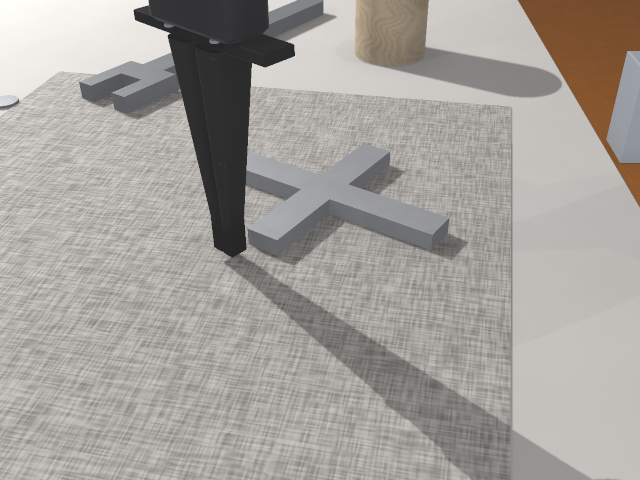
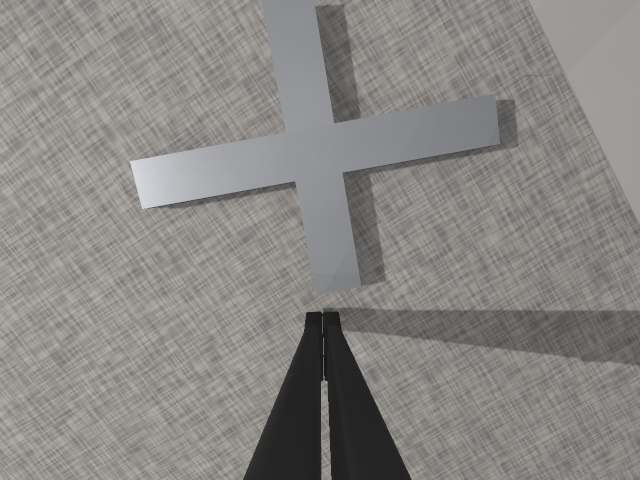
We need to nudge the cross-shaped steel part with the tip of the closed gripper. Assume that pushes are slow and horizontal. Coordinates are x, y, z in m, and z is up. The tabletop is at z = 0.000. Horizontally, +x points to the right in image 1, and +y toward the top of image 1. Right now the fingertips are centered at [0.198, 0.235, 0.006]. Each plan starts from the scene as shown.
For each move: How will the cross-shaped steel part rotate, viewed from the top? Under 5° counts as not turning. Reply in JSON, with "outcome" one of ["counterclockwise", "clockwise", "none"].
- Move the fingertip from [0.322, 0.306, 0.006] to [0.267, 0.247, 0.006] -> {"outcome": "clockwise"}
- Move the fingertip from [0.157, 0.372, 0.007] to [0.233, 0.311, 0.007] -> {"outcome": "none"}
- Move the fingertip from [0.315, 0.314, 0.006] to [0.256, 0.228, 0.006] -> {"outcome": "clockwise"}
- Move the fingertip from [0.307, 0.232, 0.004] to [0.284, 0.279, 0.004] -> {"outcome": "counterclockwise"}
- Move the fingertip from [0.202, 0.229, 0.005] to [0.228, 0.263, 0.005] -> {"outcome": "none"}
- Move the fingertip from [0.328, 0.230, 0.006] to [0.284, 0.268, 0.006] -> {"outcome": "none"}
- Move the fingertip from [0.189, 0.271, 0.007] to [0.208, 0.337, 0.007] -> {"outcome": "clockwise"}
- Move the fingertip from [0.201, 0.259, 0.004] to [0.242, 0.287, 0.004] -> {"outcome": "counterclockwise"}
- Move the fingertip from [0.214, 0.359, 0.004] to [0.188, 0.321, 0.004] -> {"outcome": "counterclockwise"}
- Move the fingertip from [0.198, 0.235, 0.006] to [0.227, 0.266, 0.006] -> {"outcome": "none"}
